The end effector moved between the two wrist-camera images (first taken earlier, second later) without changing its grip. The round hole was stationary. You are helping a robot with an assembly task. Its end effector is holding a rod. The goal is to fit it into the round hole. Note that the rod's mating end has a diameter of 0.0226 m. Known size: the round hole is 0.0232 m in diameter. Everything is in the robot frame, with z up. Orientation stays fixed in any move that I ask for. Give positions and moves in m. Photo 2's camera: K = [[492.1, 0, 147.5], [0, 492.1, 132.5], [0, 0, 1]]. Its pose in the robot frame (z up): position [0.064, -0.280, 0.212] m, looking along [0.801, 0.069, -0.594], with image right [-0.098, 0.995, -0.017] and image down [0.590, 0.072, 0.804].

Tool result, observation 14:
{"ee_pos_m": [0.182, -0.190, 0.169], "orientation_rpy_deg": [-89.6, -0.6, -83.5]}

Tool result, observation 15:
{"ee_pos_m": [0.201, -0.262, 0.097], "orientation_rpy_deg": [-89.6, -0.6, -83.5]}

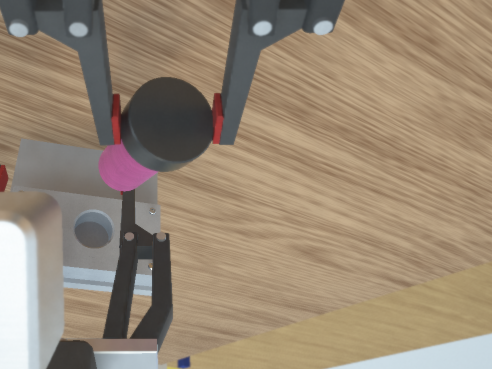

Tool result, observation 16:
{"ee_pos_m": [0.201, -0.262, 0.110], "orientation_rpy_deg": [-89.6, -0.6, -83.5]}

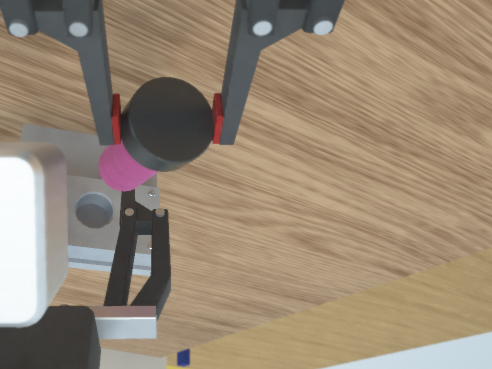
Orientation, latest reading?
[-89.6, -0.6, -83.5]
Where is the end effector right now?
[0.201, -0.262, 0.110]
